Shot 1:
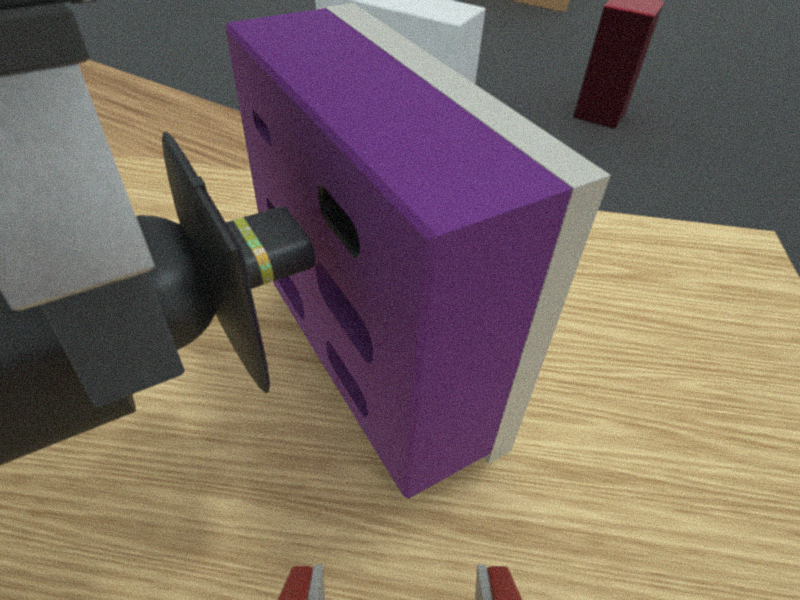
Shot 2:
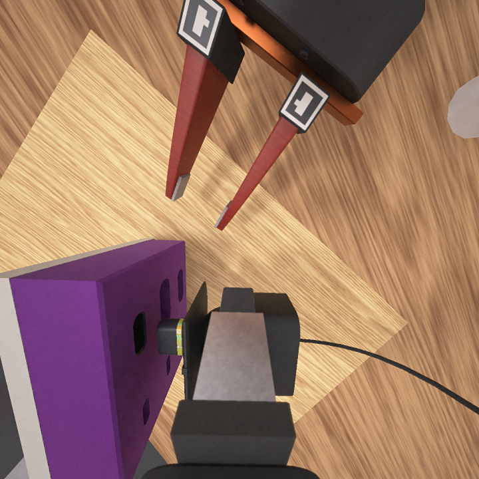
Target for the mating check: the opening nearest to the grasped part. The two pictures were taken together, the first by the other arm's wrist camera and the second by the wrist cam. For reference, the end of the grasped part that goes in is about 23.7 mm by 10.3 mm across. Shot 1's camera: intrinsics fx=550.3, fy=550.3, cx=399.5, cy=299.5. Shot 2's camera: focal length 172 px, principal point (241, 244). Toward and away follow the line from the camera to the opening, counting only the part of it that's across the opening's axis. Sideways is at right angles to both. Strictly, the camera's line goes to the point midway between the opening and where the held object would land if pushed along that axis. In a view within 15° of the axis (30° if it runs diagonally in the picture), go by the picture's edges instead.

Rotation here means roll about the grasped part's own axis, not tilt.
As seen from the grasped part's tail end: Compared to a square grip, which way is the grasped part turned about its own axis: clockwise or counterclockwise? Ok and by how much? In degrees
12 deg clockwise
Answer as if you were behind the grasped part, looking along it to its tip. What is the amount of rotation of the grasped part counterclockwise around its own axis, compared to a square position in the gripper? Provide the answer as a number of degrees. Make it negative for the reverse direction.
-12
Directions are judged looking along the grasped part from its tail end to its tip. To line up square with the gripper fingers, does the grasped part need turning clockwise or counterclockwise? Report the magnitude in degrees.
12 deg counterclockwise
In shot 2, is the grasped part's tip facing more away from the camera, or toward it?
away
